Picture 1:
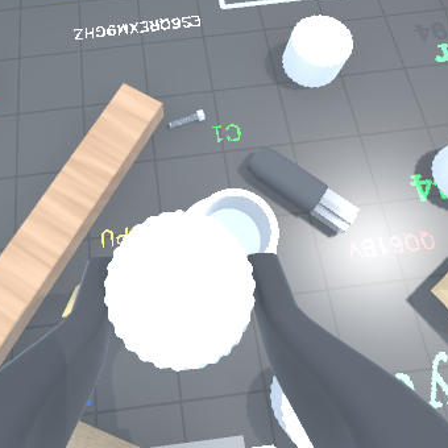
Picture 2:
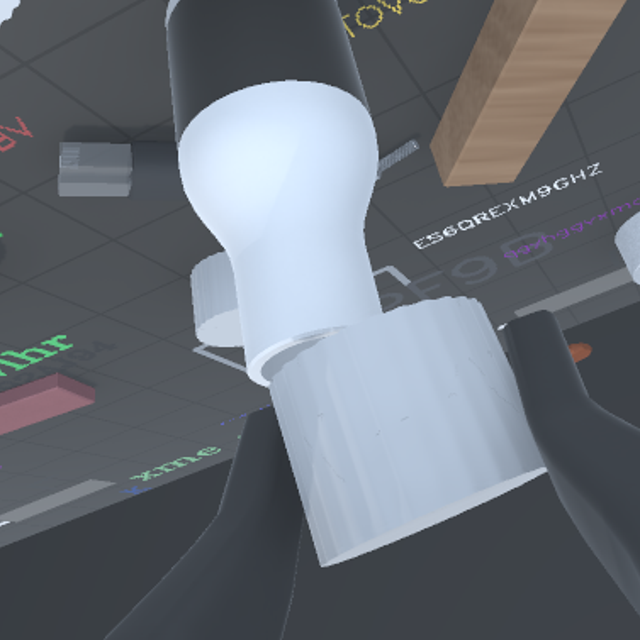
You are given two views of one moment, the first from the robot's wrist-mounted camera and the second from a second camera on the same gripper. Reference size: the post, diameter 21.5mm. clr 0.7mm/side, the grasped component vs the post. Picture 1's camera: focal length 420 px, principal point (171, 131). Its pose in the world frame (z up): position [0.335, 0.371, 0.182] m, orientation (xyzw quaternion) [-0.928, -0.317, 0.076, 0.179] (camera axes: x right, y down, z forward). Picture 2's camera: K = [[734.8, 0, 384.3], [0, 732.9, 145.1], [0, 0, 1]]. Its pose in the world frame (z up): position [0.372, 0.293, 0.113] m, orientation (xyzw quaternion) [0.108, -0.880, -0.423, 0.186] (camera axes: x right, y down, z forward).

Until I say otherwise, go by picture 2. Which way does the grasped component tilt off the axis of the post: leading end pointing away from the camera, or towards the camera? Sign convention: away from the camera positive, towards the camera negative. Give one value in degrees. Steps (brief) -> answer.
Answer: If it were straight, the grasped component would be seen about 70° from end-on
It's seen about 75° from end-on
Its tail end leans 75 - 70 = 5° away from the camera, so its leading end points towards the camera
Answer: -5
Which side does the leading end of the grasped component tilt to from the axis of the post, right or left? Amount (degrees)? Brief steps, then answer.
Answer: Leading end at (378, 350)
10 mm back along its center line: (408, 430)
If it were straight, that would be at (398, 432)
The difference has a component of 10.6 px right
At about 8.66 px/mm, that's 10.6 / 8.66 = 1.2 mm
Its tail end leans asin(1.2 / 10) = 7° that way, so its leading end points left
Answer: left, 7°
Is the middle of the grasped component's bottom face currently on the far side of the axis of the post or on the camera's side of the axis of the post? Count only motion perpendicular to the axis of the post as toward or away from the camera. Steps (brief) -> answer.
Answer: Leading end at (378, 350), post at (320, 361)
Gap along the axis ≈ 7.5 mm
Pushed straight on, it lands at (365, 295)
Its miss has a component of 53.0 px towards the camera
Scale that way ≈ 2.79 px/mm
Offset = 53.0 / 2.79 = 19.0 mm
Answer: camera's side
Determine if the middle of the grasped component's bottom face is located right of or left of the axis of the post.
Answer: right
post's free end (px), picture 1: (236, 229)
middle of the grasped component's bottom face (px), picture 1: (187, 298)
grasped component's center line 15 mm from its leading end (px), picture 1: (180, 287)
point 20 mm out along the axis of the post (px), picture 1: (247, 213)
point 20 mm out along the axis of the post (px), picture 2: (348, 504)
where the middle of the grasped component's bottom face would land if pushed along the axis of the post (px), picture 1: (187, 298)
